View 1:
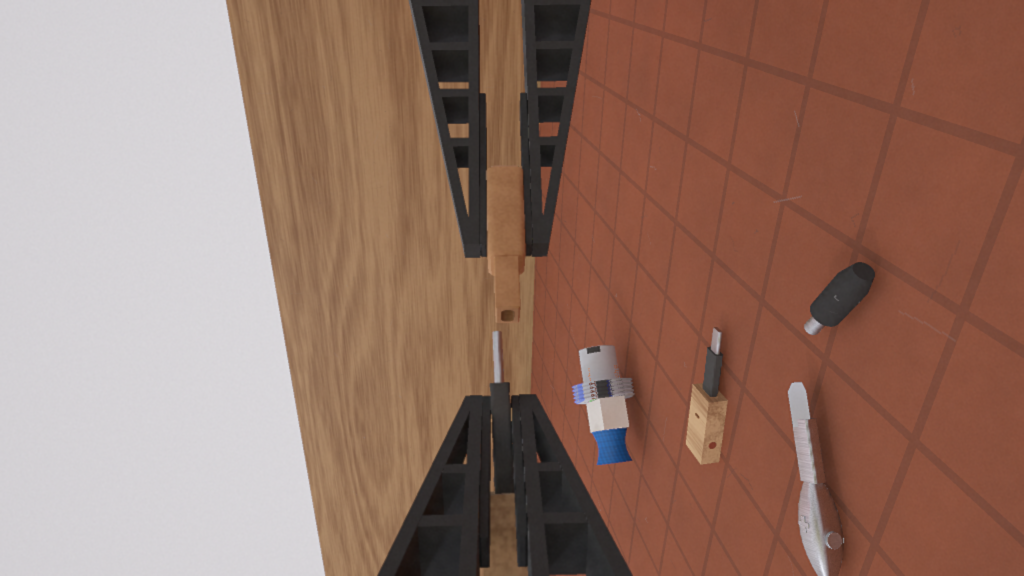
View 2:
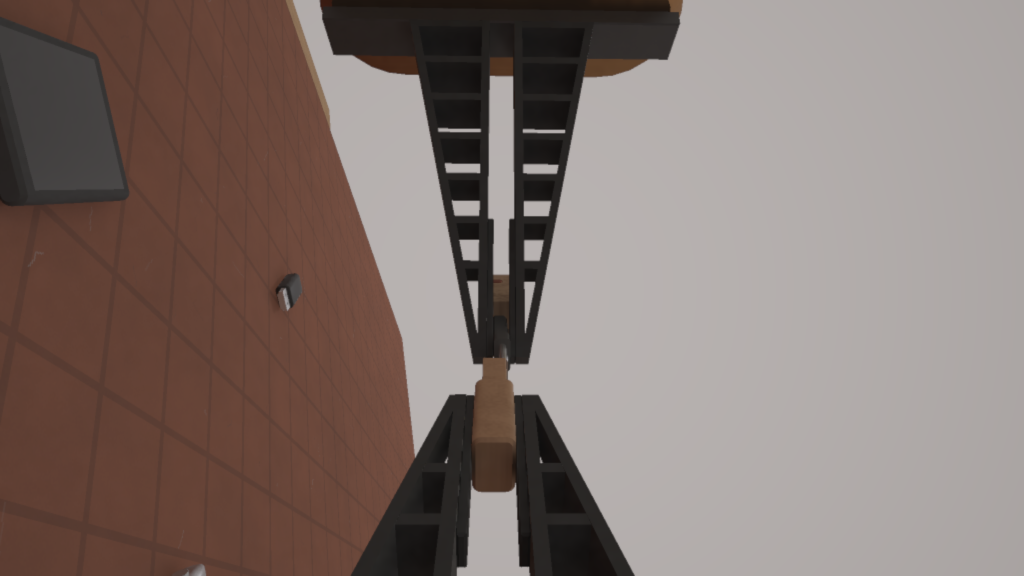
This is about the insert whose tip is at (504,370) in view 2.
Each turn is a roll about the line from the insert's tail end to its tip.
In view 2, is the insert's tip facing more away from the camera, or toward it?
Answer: Toward
